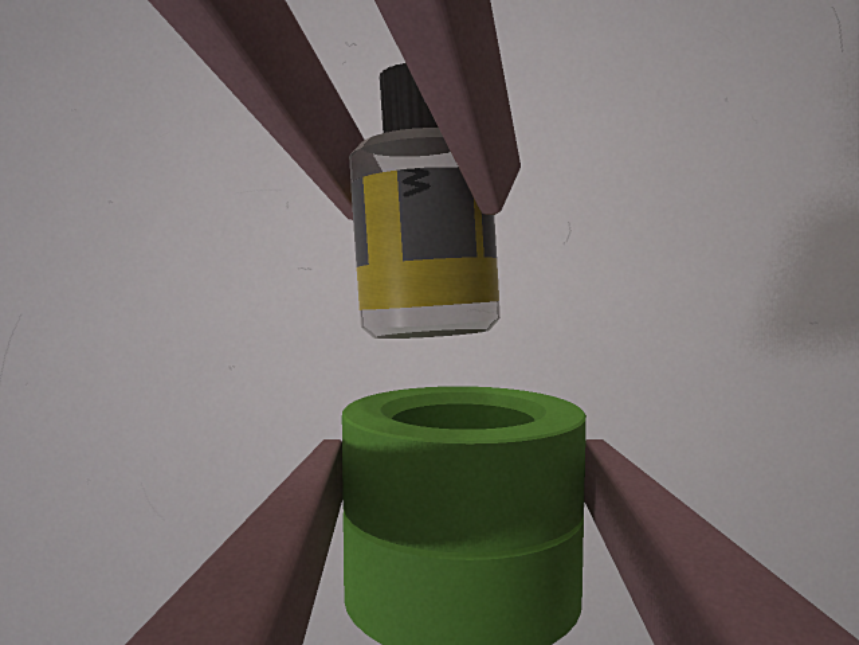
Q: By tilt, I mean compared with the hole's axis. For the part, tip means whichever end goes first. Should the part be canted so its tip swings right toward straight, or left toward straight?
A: Left

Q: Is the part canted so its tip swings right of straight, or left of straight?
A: Right

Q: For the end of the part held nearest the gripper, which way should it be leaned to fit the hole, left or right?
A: right

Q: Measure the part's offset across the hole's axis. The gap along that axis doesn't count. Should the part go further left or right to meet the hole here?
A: right

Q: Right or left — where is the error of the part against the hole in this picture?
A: Left

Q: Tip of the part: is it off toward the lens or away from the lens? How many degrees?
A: Toward the lens, 3.1°

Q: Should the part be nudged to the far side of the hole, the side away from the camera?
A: Yes

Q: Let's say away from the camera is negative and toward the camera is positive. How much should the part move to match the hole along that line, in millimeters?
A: -3.1 mm
